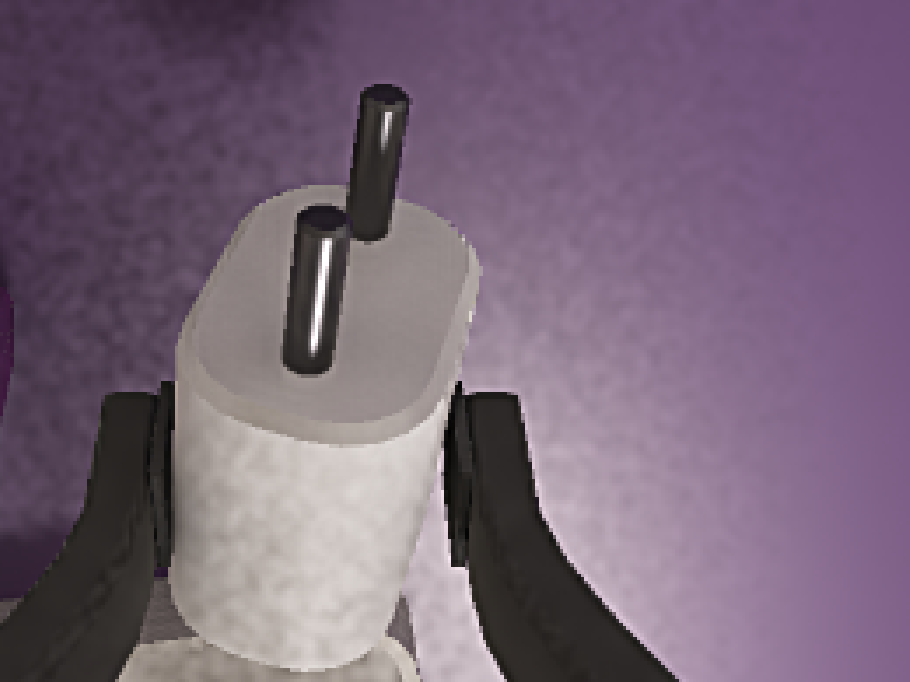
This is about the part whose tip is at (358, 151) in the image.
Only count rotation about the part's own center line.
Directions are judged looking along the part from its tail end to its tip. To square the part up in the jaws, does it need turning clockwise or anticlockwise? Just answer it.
clockwise
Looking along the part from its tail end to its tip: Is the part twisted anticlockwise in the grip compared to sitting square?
yes
